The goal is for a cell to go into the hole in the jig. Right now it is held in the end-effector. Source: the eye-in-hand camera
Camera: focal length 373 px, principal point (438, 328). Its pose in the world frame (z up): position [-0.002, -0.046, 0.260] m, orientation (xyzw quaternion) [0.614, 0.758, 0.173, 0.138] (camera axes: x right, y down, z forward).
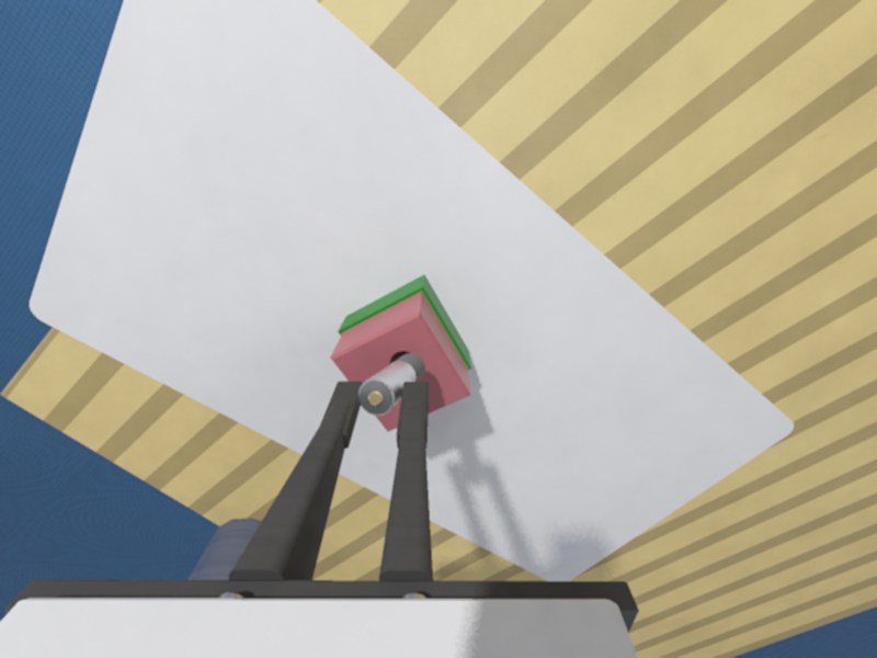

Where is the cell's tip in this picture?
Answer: (411, 367)
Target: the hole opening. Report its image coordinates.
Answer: (403, 362)
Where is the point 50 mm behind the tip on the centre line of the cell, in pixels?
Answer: (375, 397)
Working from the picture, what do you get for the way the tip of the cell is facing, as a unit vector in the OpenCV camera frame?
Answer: [0.19, -0.12, 0.97]
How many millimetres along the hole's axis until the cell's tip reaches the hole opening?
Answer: 15.4 mm
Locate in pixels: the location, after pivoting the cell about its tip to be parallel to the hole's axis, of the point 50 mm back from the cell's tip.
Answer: (403, 436)
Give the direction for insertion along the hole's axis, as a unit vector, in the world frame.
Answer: [0.00, 0.00, -1.00]
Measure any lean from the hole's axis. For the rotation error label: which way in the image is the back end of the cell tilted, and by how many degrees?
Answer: Left, 14°
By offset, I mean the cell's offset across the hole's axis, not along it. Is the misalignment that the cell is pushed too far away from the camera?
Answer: No
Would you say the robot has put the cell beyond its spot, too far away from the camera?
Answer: No
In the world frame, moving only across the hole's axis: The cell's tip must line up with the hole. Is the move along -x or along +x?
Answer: +x
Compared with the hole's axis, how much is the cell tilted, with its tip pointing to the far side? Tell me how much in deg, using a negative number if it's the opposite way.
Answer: 16
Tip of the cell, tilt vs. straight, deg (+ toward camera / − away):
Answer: -16°
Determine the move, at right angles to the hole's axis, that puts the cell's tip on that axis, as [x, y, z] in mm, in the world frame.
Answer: [7.7, -4.0, 0.0]
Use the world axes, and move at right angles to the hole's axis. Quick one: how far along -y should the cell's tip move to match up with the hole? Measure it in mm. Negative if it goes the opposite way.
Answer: 4.0
